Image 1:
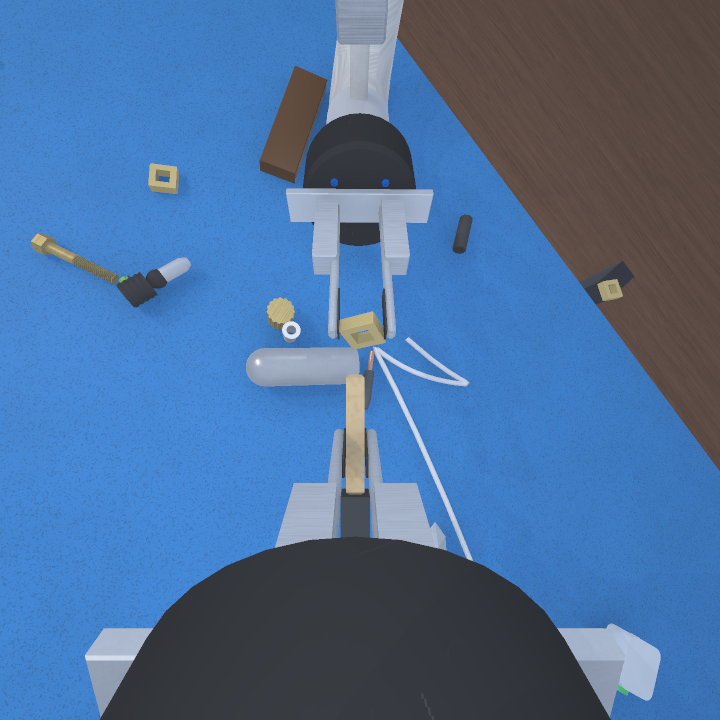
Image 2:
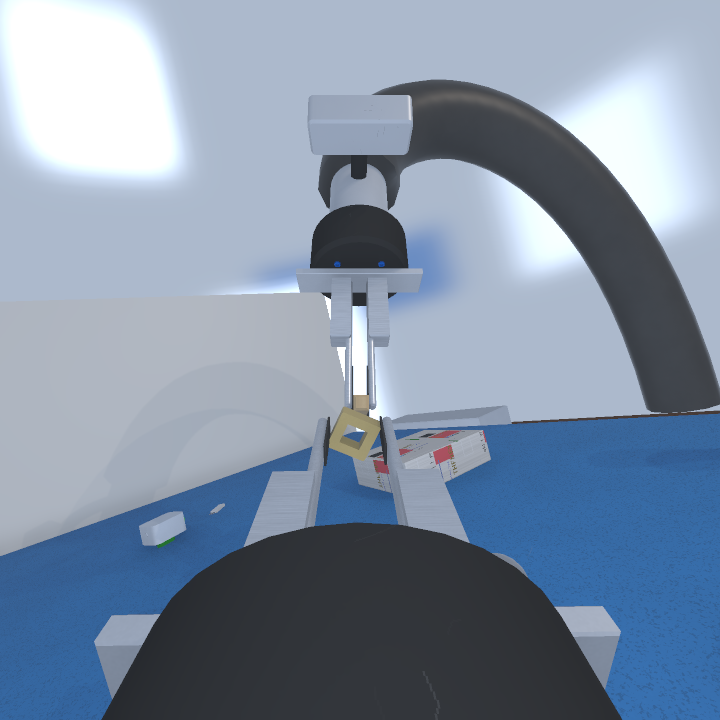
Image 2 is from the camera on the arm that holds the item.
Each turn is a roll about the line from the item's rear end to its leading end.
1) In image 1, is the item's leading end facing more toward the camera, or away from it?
Toward
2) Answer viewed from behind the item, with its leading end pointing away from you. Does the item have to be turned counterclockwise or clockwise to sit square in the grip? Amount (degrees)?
Counterclockwise, 25°
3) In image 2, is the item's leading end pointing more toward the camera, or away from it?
Away
